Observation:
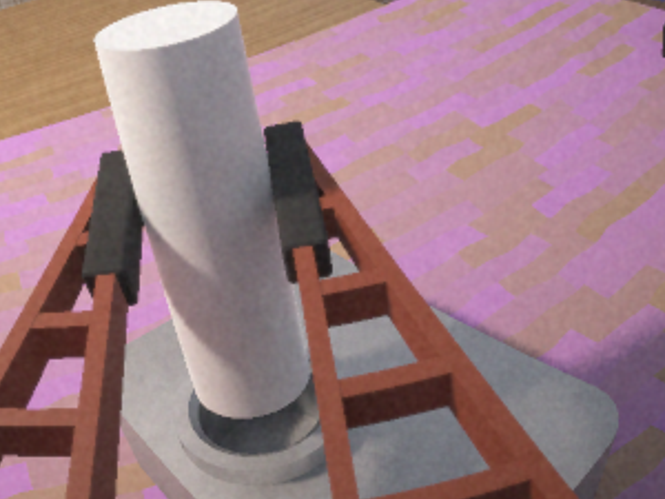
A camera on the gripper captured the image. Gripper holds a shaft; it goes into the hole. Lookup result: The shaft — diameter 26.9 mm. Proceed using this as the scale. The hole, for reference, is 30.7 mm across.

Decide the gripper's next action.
Tilt the shaft's top 6° towards the camera, pivoting on its tip. Then guide it straight in.

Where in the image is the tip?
[252, 377]

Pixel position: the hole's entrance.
[259, 400]

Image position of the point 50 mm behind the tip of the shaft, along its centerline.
[209, 209]

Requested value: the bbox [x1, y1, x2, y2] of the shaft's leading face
[195, 340, 309, 417]

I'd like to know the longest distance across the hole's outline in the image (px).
128 px

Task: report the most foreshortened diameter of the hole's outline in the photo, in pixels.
92 px

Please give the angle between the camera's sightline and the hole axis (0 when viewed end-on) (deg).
38°

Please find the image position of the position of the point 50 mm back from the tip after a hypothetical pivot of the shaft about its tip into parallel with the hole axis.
[211, 223]

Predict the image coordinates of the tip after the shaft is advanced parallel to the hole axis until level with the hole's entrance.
[258, 399]
